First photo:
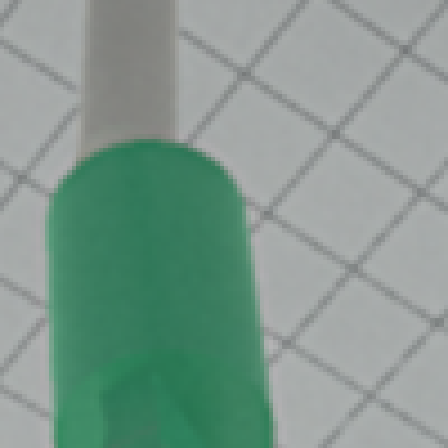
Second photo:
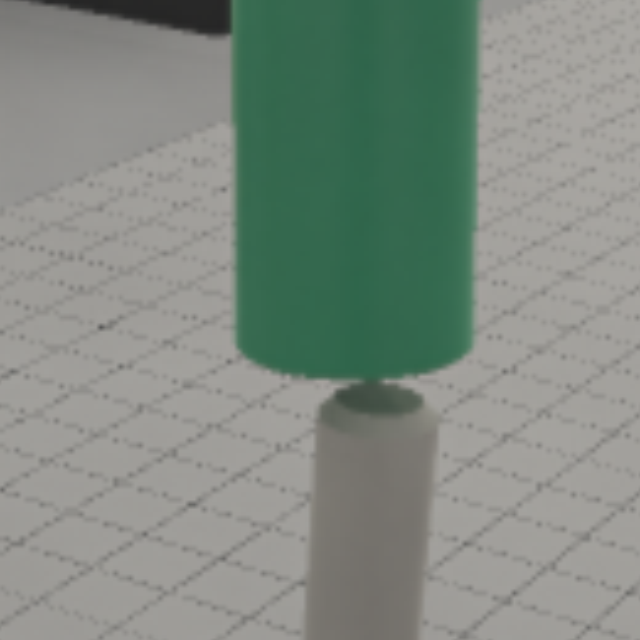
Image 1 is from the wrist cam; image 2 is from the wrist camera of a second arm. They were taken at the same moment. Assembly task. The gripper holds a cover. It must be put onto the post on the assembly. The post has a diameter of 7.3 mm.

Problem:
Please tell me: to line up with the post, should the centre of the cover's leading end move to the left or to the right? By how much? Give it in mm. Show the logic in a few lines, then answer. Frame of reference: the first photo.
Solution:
Leading end at (146, 223), post at (126, 177)
Gap along the axis ≈ 2.4 mm
Pushed straight on, it lands at (146, 205)
Its miss has a component of 21.3 px to the right
Scale that way ≈ 14.27 px/mm
Offset = 21.3 / 14.27 = 1.5 mm
So: left, 1.5 mm
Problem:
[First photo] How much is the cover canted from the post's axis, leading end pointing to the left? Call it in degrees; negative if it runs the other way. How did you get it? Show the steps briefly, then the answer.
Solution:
Leading end at (146, 223)
20 mm back along its center line: (161, 402)
If it were straight, that would be at (143, 382)
The difference has a component of 18.3 px to the right
At about 15.61 px/mm, that's 18.3 / 15.61 = 1.2 mm
Its rear end leans asin(1.2 / 20) = 3° that way, so its leading end points to the left
So: 3
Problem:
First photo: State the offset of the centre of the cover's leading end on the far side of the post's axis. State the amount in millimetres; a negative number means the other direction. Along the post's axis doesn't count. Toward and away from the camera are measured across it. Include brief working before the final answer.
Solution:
The first photo: leading end at (146, 223), post at (126, 177)
The second photo: leading end at (354, 346), post at (379, 398)
Let g be the gap along the axis, d the offset away from the first photo's camera, and s the offset to the right in the first photo
s ≈ 1.5 mm
In the first photo it looks 3.1 mm out along the axis: 0.49 g + 0.87 d - 0.01 s = 3.1
In the second photo it looks 3.0 mm out along the axis: 0.93 g + 0.38 d - 0.04 s = 3.0
Solving: g = 2.4 mm, d = 2.2 mm
So: 2.2
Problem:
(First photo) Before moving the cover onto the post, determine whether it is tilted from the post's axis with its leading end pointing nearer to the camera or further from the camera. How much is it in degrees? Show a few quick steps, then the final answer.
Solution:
If it were straight, the cover would be seen about 30° from end-on
It's seen about 35° from end-on
Its rear end leans 35 - 30 = 5° further from the camera, so its leading end points nearer to the camera
So: nearer, 5 deg
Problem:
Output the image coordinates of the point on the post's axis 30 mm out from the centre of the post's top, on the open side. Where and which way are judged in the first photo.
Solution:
(118, 420)
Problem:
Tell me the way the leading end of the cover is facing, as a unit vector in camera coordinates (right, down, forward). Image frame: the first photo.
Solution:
[-0.06, -0.68, 0.73]
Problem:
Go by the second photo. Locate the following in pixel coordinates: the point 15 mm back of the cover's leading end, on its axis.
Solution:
(355, 98)
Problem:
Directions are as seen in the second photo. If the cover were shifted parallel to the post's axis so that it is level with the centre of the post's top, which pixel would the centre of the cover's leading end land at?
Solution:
(351, 384)
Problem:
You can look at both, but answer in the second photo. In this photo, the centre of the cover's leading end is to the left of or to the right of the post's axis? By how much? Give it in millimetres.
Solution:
left, 1.7 mm
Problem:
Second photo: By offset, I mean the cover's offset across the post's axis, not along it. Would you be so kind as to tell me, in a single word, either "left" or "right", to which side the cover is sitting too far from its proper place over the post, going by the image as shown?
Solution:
left
